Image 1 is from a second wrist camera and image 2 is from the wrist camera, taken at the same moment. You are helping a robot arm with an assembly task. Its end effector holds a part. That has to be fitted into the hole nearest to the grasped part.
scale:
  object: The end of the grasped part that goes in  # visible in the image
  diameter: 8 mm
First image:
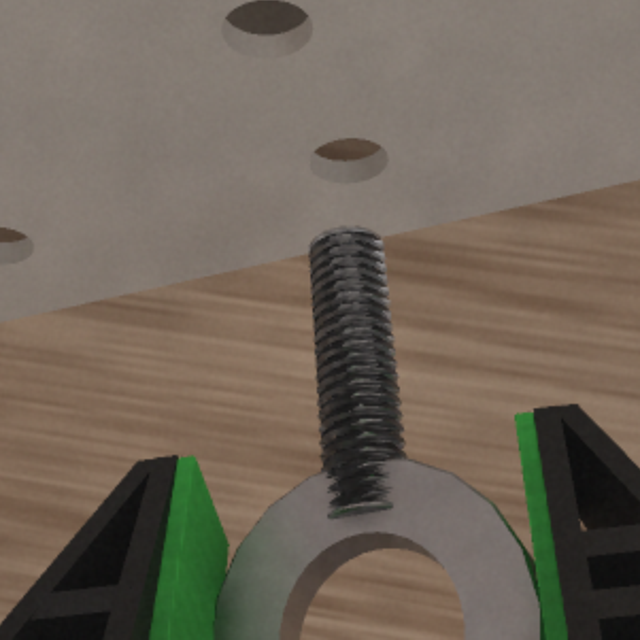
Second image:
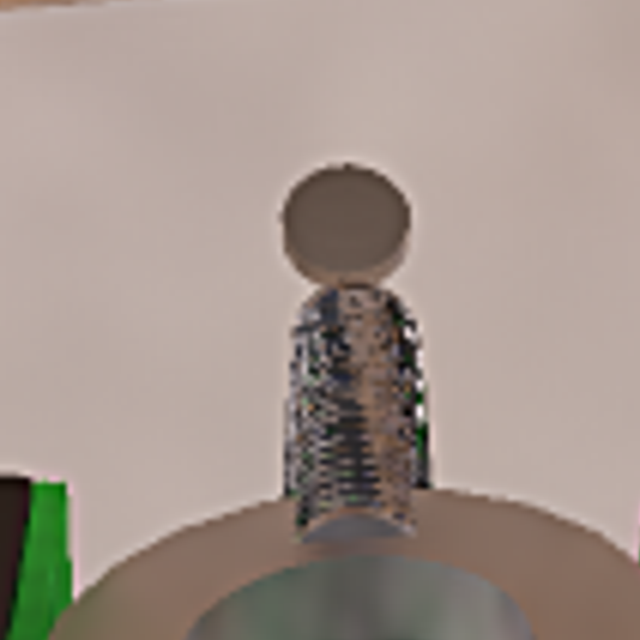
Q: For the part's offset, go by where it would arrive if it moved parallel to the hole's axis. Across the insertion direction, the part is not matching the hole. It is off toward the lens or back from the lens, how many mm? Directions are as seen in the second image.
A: Back from the lens, 2.4 mm.

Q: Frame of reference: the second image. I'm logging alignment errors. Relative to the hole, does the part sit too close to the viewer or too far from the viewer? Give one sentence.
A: It sits too far from the viewer.

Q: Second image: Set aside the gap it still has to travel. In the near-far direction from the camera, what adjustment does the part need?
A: Move it nearer the camera.
